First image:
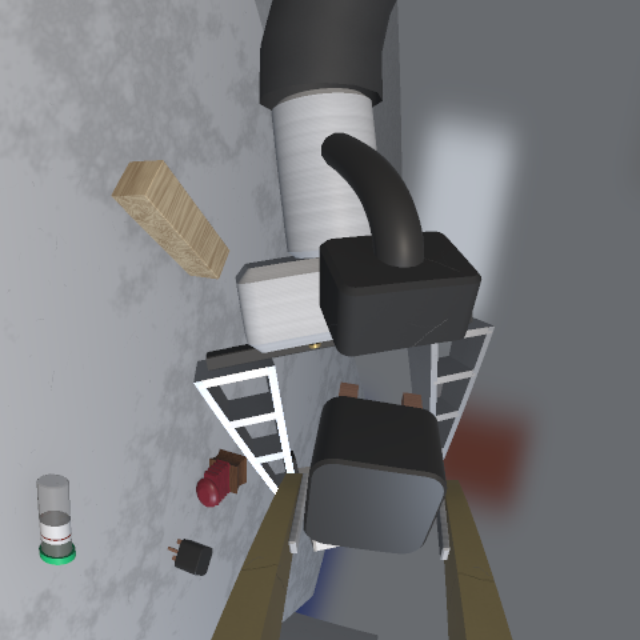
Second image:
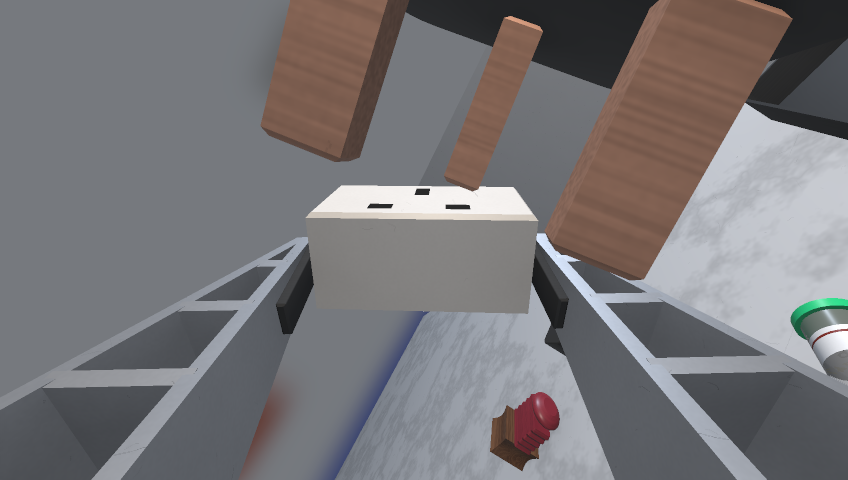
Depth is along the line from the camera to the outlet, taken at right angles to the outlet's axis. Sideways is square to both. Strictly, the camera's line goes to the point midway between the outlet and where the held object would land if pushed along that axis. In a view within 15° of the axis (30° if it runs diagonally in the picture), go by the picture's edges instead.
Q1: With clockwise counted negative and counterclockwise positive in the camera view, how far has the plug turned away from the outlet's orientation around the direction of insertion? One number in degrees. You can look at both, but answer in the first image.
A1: -8°
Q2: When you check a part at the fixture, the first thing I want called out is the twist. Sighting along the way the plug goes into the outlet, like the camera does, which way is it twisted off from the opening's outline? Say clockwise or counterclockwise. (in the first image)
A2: clockwise
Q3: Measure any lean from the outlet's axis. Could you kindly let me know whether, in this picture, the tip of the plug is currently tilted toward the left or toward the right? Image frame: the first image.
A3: The tip is tilted toward the right.
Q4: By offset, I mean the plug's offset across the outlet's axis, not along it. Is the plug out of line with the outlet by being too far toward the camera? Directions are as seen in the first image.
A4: Yes
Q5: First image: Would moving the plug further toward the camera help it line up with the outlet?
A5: No
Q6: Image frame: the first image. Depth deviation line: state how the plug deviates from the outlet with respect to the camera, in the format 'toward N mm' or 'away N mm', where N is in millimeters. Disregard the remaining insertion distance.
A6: toward 71 mm
